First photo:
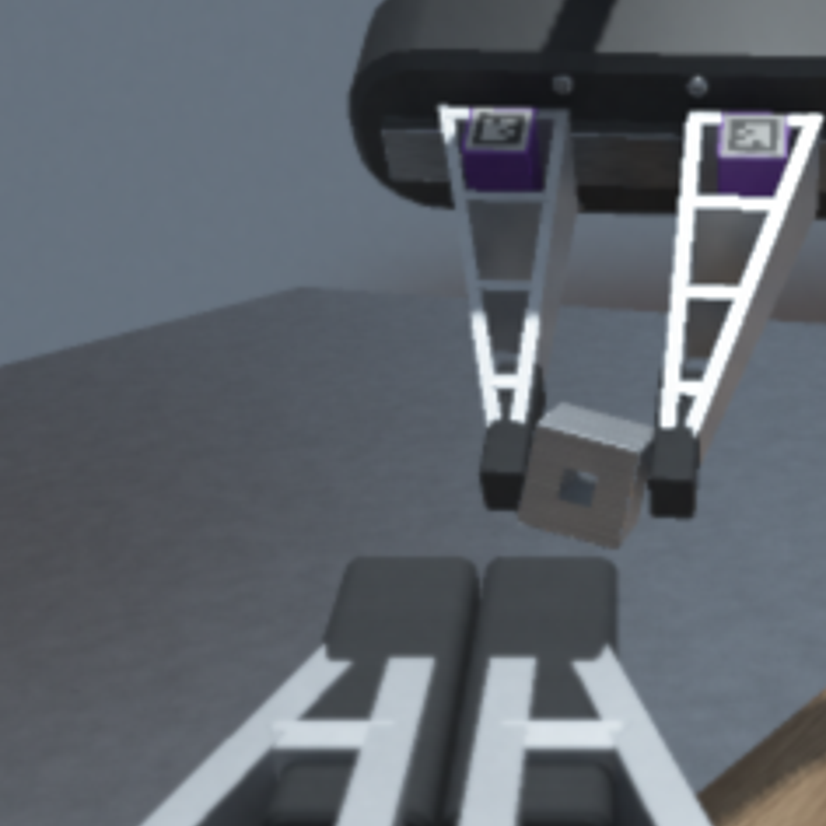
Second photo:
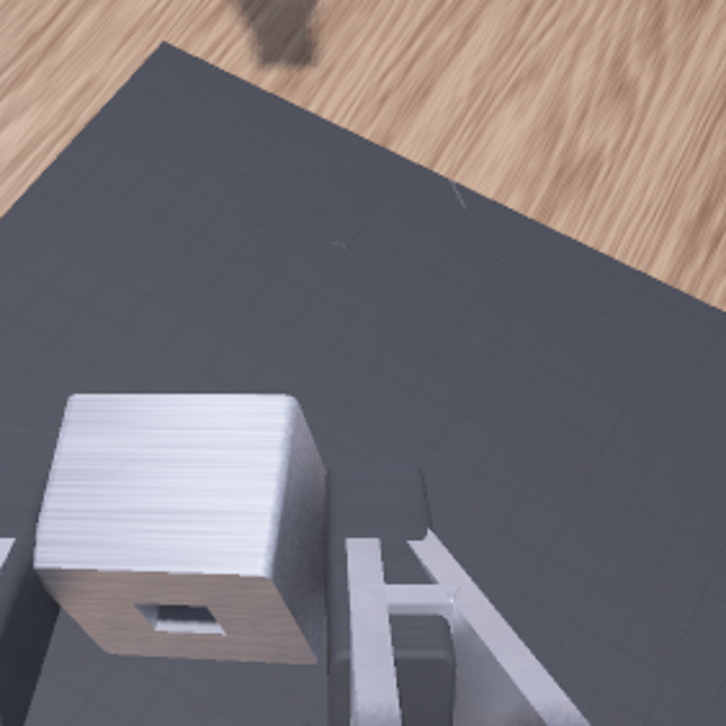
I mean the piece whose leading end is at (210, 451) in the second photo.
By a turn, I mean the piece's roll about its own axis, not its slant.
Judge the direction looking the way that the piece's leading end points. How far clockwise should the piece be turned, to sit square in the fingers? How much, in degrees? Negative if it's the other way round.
11
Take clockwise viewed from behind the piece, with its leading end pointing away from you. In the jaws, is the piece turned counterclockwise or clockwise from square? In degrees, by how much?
11 degrees counterclockwise
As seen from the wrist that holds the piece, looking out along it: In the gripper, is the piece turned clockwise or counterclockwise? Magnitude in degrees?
11 degrees counterclockwise
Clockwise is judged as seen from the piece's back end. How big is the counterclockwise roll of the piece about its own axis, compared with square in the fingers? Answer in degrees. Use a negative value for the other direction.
11
